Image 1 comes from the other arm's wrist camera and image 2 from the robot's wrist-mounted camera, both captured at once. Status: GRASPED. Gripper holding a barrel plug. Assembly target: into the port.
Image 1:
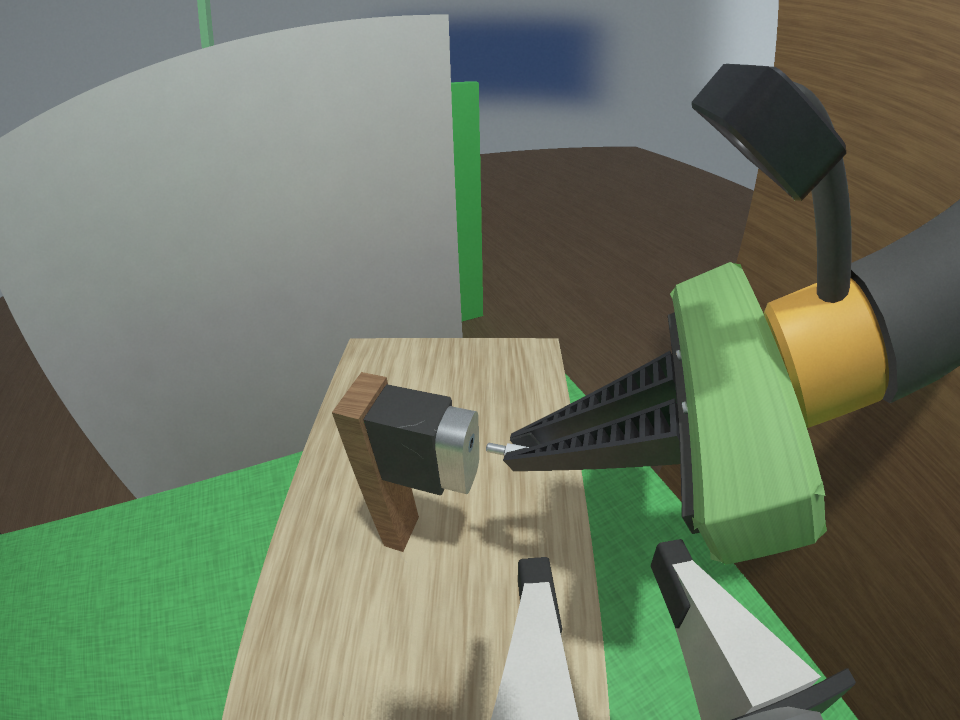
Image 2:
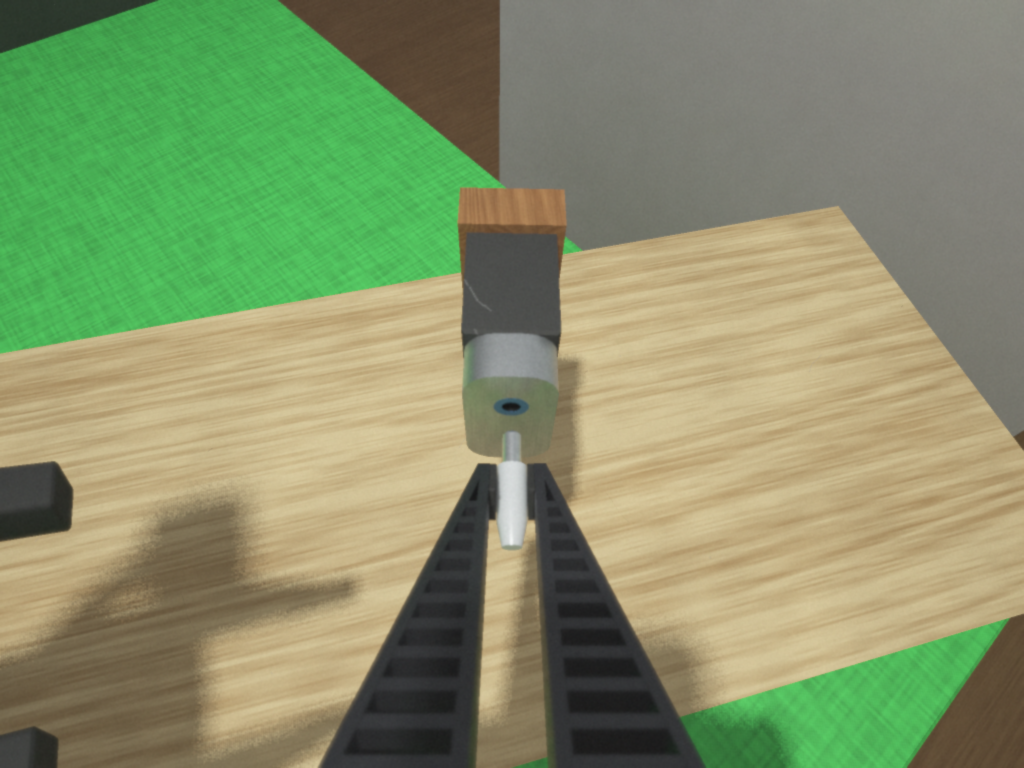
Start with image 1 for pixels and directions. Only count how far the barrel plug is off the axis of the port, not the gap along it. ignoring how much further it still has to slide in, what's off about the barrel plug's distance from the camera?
it's too far
